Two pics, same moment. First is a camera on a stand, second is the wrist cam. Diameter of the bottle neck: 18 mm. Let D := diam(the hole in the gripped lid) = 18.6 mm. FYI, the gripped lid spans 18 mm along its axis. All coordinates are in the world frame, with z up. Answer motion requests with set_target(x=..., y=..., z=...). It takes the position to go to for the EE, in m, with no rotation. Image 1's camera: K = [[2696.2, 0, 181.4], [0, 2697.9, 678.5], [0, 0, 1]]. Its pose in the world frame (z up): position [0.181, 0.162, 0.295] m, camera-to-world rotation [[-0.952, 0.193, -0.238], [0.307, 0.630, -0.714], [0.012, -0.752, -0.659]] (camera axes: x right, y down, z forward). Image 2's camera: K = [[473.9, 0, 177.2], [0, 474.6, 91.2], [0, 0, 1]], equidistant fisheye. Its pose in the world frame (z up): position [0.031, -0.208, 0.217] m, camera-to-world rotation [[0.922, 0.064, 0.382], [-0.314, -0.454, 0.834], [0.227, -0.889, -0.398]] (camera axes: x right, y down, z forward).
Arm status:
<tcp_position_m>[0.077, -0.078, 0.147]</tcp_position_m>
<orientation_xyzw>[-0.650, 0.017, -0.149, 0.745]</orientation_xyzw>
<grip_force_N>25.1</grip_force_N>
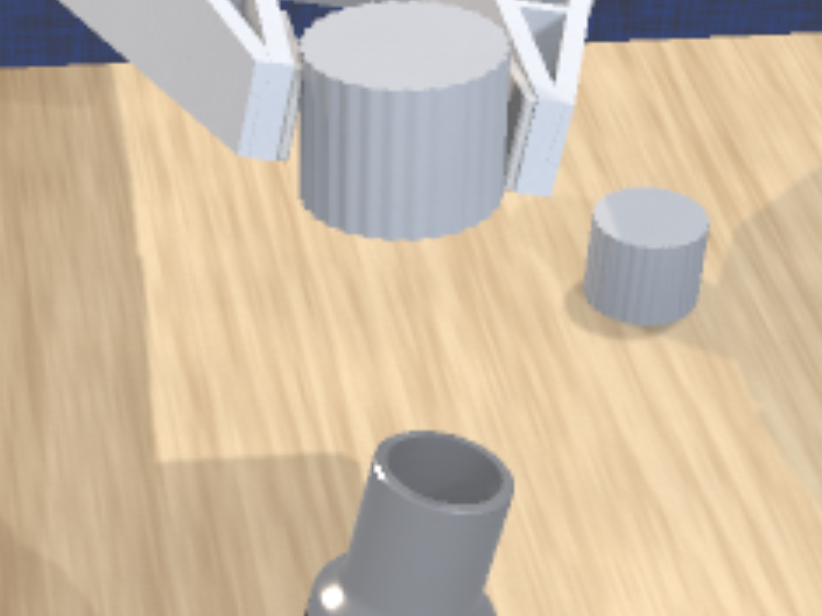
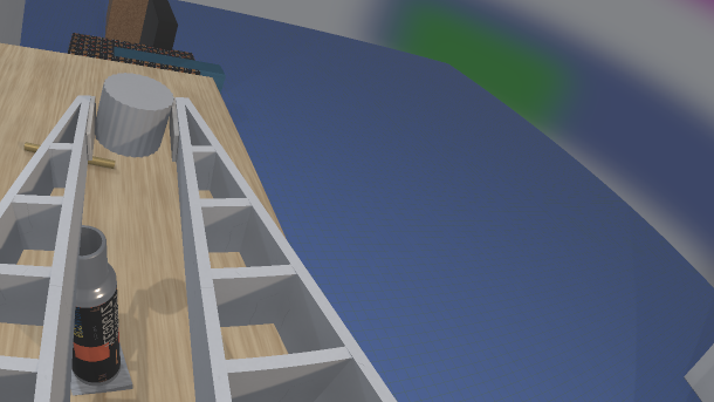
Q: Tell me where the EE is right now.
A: [0.077, -0.078, 0.147]
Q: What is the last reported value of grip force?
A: 25.1 N
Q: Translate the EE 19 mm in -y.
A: set_target(x=0.077, y=-0.097, z=0.147)
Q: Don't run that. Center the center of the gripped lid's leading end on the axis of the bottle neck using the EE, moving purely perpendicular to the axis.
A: set_target(x=0.059, y=-0.082, z=0.144)
